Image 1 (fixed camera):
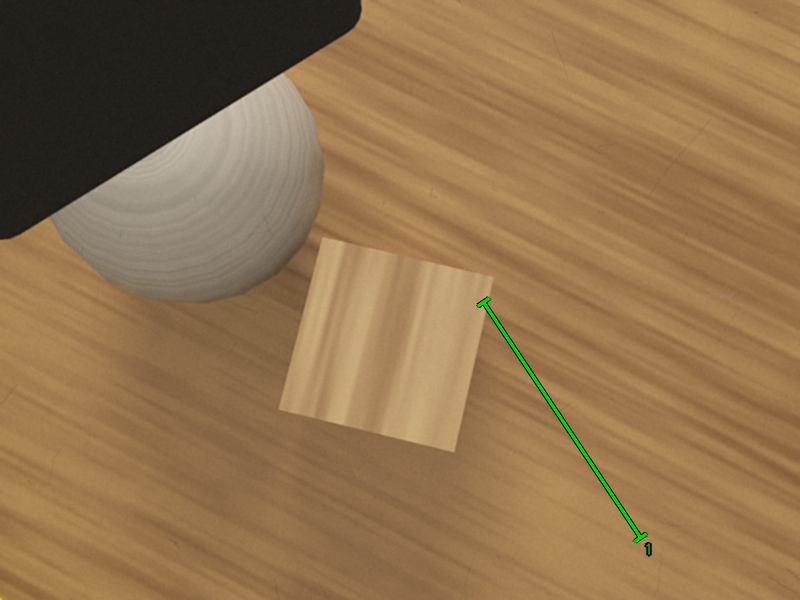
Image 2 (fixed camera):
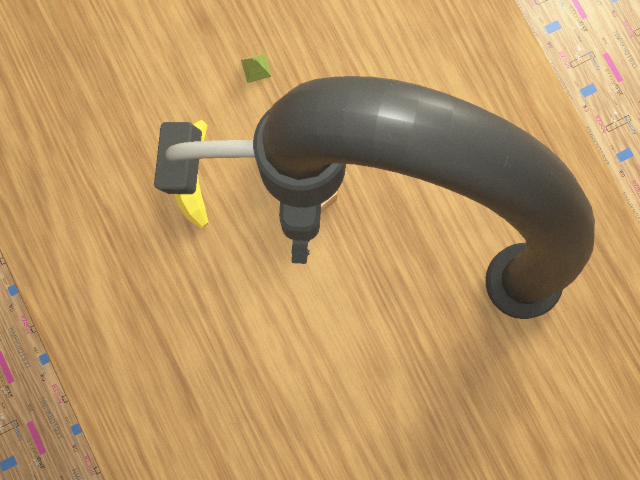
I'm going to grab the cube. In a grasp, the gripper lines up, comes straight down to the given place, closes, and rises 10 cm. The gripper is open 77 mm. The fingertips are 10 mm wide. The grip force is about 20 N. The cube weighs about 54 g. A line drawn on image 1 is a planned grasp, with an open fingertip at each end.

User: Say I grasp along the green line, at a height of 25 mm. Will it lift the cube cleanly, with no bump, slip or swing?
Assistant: No

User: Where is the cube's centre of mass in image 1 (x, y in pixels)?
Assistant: [389, 345]
